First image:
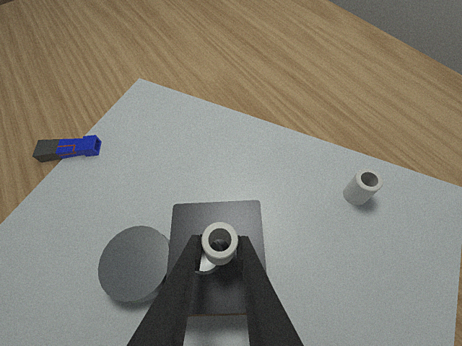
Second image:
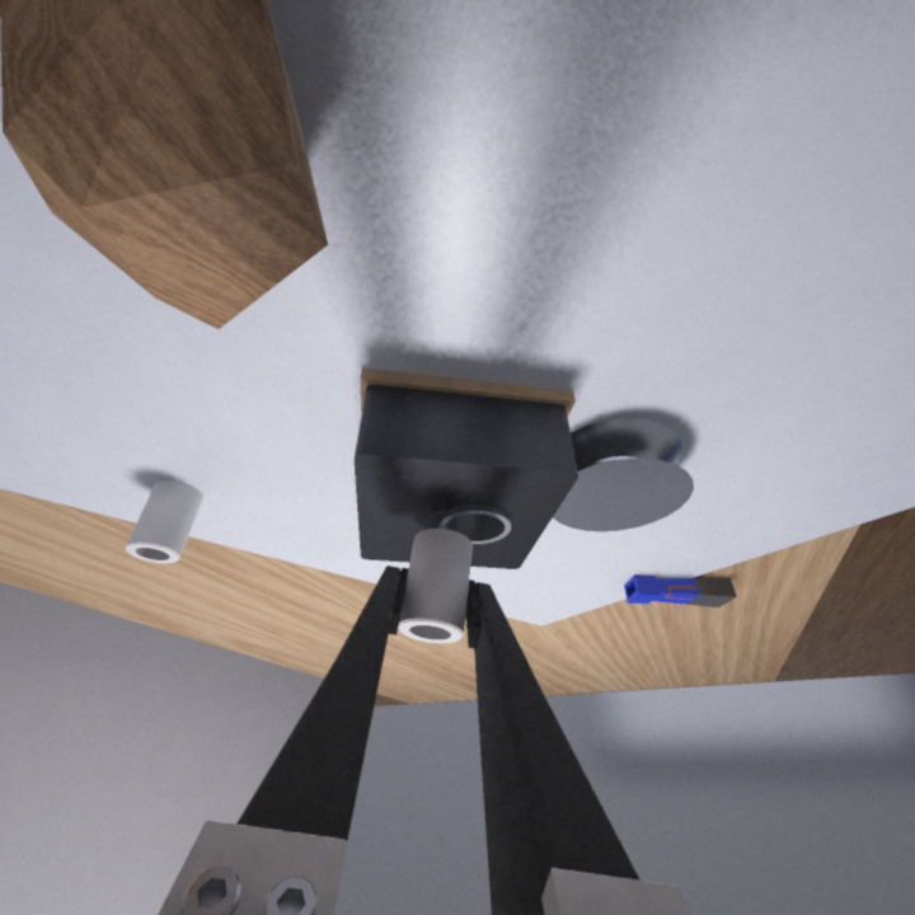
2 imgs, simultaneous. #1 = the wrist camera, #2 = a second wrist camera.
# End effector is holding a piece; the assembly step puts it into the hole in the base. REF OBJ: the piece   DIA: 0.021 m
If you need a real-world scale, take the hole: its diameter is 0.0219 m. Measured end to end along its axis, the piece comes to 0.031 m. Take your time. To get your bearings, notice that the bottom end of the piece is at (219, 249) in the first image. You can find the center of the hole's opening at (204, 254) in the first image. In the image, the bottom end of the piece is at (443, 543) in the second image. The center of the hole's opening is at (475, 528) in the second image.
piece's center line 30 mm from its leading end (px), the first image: (219, 240)
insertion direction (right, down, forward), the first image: [0.06, 0.48, 0.87]
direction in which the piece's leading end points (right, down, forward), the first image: [-0.05, 0.45, 0.89]
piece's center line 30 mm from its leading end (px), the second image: (431, 628)
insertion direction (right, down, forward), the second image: [0.01, -0.81, 0.59]
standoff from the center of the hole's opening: 5.9 mm
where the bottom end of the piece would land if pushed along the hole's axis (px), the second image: (443, 528)
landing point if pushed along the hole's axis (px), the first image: (220, 250)
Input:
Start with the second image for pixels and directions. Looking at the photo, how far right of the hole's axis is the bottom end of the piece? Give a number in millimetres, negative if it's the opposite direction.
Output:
-11.4
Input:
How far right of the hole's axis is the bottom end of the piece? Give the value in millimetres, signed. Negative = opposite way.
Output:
-11.4
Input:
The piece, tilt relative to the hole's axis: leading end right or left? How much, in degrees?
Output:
right, 6°
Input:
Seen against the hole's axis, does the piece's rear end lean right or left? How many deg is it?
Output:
left, 6°
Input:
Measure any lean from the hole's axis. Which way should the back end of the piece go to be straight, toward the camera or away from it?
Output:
Away from the camera, by 3°.
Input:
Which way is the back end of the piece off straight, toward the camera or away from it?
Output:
Toward the camera, by 3°.
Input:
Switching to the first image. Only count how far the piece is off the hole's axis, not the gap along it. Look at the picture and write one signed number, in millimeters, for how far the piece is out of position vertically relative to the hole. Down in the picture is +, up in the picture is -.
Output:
-2.5 mm
